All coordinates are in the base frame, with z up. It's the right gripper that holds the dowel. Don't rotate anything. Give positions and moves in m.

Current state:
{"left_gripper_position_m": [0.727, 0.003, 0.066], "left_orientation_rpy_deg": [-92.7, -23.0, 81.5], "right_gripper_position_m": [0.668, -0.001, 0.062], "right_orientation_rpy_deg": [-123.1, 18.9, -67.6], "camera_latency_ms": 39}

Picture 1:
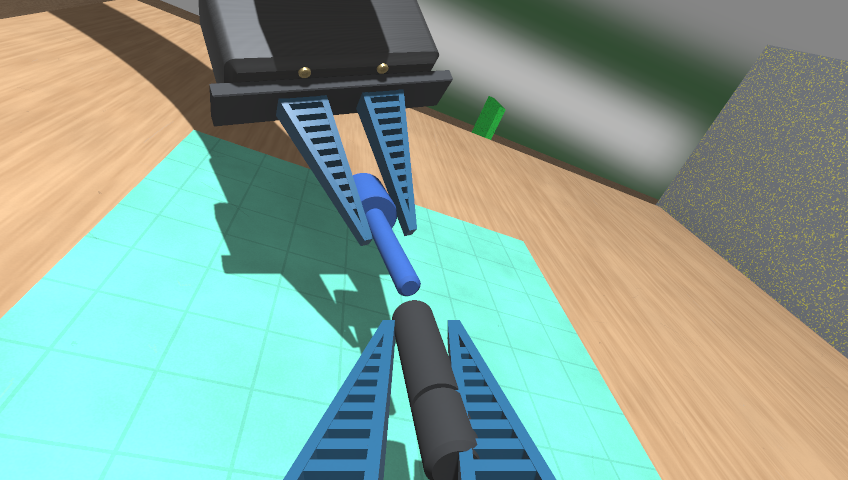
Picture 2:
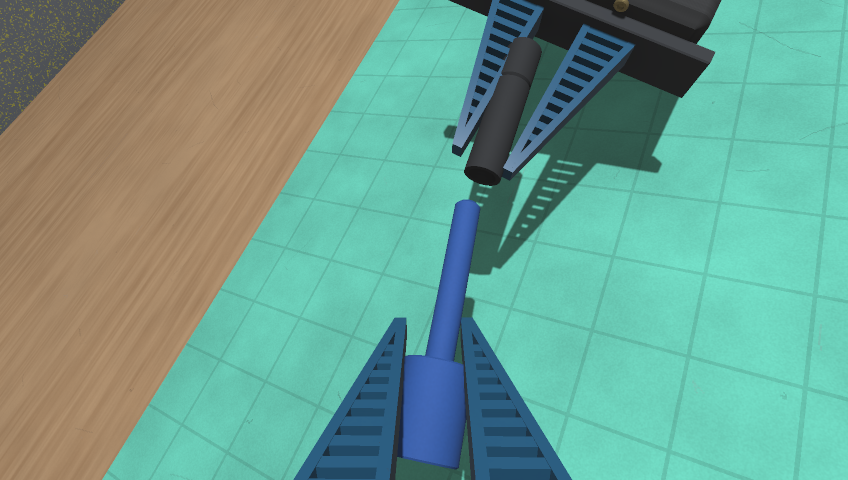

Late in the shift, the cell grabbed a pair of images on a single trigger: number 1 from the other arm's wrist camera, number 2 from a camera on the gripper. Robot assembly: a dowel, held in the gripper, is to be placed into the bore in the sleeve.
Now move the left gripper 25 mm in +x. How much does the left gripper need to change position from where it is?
[0.025, 0.000, 0.000]
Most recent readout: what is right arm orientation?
[-123.1, 18.9, -67.6]
